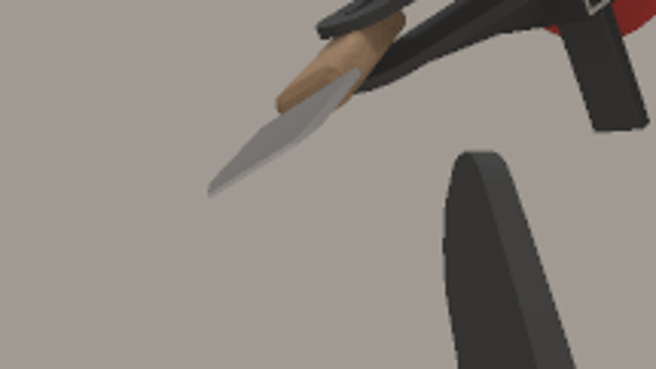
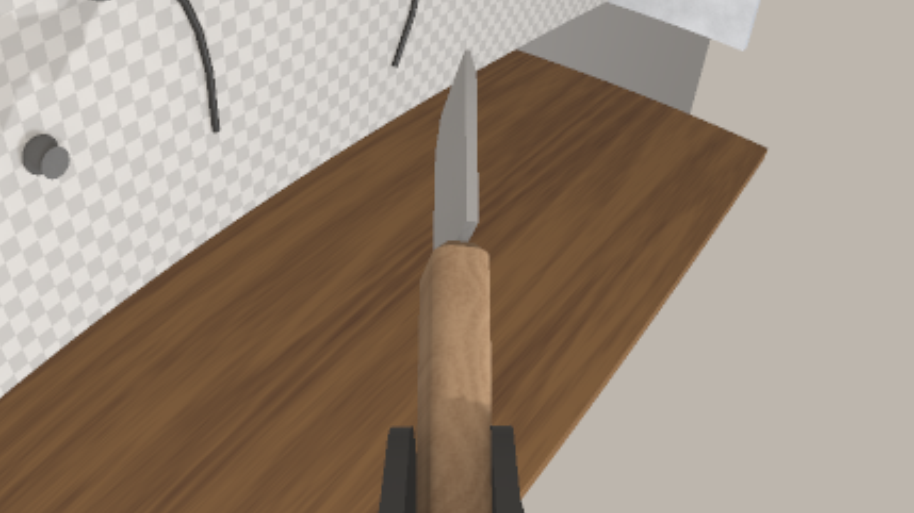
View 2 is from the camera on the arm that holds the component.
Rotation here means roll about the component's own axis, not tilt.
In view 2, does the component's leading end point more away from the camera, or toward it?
away

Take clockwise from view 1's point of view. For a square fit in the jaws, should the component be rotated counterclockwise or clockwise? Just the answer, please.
clockwise

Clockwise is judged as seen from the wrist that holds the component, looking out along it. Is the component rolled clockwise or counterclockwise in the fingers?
clockwise
